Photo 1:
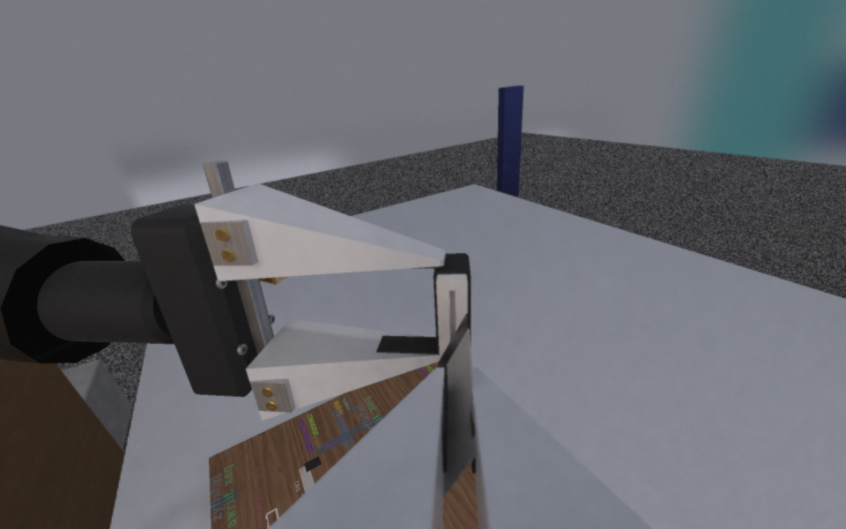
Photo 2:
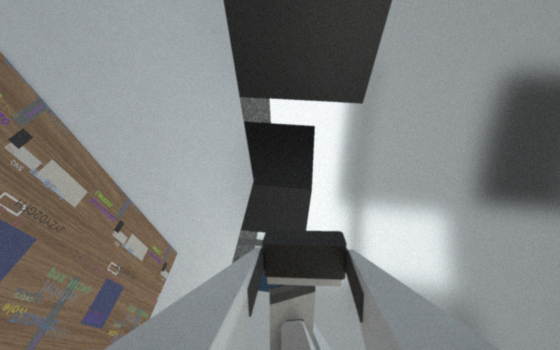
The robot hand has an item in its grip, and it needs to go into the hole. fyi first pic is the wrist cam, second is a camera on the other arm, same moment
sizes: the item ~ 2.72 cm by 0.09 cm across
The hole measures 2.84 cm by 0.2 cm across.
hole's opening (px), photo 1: (452, 322)
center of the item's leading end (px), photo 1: (452, 339)
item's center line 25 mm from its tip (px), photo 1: (452, 385)
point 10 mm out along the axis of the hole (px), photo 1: (452, 337)
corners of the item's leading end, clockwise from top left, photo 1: (466, 313), (468, 314), (440, 363), (438, 362)
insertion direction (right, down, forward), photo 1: [0.09, -0.39, 0.92]
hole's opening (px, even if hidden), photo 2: (304, 277)
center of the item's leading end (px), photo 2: (293, 282)
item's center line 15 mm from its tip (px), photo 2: (293, 305)
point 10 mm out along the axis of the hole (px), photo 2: (304, 293)
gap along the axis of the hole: 3.0 mm
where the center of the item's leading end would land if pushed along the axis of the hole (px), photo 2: (293, 277)
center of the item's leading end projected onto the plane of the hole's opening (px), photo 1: (452, 334)
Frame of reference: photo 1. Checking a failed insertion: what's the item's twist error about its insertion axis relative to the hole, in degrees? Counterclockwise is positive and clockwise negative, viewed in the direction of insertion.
-26°
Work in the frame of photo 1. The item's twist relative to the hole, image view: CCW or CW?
CW
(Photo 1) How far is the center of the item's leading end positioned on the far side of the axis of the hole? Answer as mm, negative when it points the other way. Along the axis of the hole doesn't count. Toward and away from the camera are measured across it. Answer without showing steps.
5.7
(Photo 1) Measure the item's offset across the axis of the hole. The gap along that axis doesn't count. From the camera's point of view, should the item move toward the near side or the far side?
Toward the near side.
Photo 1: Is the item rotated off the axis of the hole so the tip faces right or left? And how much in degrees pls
1 deg left
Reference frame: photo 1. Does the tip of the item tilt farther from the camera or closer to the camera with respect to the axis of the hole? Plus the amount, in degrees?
2 deg closer
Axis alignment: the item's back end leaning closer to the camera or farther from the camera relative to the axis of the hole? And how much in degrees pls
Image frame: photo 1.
2 deg farther
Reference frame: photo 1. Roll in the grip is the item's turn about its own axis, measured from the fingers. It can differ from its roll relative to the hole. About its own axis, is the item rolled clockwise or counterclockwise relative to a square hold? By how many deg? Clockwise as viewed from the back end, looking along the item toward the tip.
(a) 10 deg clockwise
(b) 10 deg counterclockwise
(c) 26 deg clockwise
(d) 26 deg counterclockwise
c
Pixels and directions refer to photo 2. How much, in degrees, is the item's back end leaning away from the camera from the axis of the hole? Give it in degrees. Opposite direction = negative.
1
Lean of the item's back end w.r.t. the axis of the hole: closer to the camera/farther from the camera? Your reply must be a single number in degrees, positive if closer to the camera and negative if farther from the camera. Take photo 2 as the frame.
-1
